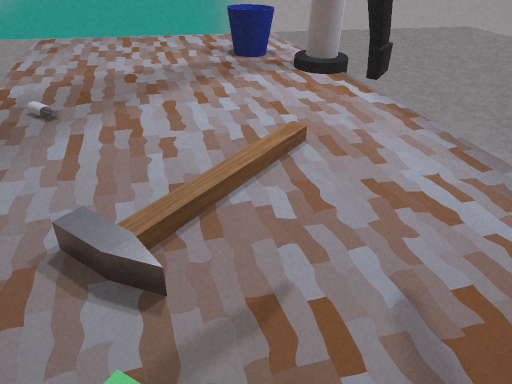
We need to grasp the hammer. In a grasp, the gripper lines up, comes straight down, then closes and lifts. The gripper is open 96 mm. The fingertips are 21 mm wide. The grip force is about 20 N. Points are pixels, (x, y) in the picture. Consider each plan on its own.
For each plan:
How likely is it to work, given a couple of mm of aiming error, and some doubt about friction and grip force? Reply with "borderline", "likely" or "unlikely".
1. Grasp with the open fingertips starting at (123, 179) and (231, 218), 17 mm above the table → borderline
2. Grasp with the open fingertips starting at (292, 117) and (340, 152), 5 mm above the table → unlikely
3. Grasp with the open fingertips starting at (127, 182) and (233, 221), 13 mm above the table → likely
